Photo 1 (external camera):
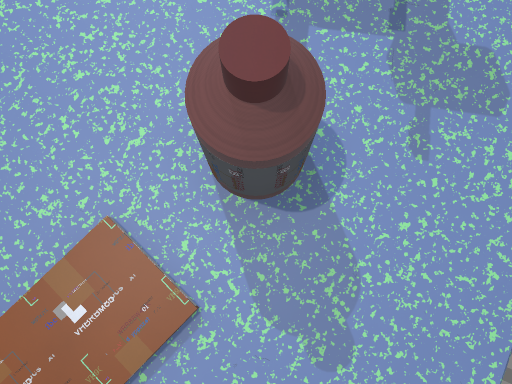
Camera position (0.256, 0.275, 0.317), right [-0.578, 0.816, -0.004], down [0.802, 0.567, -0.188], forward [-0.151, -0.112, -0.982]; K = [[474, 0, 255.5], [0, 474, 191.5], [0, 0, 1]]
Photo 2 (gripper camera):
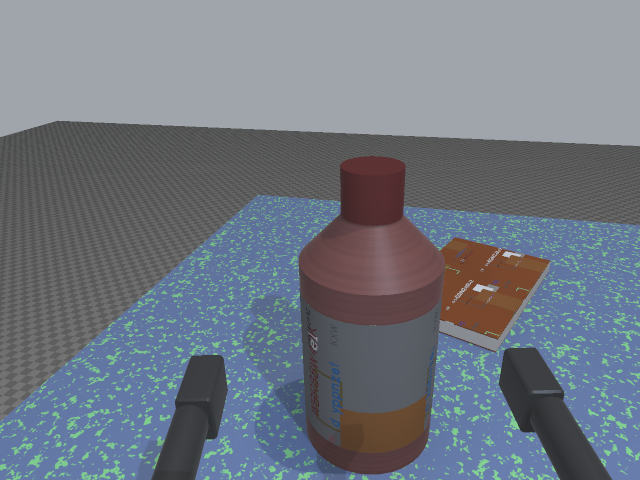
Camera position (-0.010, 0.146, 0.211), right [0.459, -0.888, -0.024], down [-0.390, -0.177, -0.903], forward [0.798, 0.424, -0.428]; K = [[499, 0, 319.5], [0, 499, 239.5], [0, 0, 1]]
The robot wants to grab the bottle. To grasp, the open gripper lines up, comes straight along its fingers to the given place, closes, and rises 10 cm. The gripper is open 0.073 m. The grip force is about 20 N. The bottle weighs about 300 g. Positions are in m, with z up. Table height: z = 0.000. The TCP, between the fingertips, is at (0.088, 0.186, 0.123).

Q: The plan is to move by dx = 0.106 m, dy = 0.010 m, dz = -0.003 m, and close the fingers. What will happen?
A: A finger hits the bottle on the way in.

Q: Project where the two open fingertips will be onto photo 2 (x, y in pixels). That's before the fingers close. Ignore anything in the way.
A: (353, 228) and (517, 224)

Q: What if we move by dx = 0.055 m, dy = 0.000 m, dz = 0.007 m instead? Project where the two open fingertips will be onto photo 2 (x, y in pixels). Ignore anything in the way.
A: (320, 261) and (530, 256)

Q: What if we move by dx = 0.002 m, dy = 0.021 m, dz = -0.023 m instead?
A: (181, 407) and (419, 401)

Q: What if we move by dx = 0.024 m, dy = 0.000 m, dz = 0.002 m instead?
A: (273, 319) and (515, 313)

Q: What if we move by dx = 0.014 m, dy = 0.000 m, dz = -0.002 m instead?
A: (254, 350) and (507, 344)

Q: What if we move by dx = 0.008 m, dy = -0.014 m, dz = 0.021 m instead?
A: (283, 304) and (577, 297)

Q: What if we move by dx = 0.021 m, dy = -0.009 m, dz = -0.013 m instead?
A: (296, 373) and (536, 368)

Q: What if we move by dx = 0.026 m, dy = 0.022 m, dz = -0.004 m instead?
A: (221, 315) and (443, 310)

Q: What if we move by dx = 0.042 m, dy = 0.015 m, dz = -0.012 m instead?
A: (267, 315) and (471, 311)
